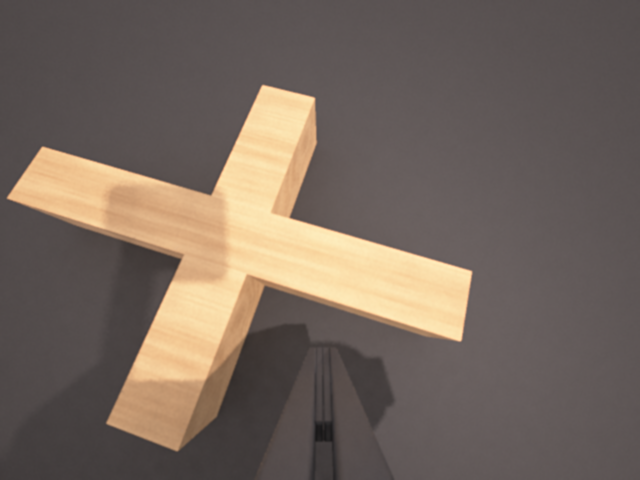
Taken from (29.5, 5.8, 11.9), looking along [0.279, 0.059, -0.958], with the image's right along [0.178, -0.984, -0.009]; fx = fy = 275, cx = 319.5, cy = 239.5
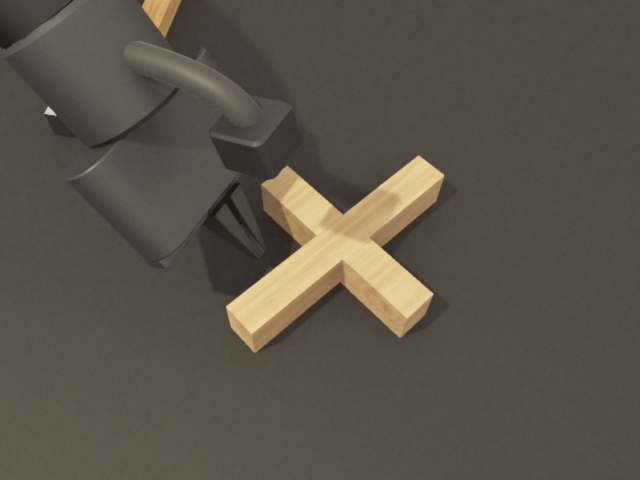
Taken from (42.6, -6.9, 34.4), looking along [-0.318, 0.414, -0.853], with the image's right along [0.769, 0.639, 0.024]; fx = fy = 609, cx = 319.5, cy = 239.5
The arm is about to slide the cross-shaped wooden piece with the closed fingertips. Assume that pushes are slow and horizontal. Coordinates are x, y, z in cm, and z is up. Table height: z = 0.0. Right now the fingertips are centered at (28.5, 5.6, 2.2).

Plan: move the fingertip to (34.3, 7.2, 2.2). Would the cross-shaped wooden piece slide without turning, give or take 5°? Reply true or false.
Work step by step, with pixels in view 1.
The push goes from (322, 355) to (307, 189).
In view 1, it goes mostly up.
The center of mass is at (240, 244). Projected to the push's height, it's at (234, 239).
The push's line passes right of the center of mass.
Pushing up, right of the center of mass, turns it counterclockwise.
Answer: false
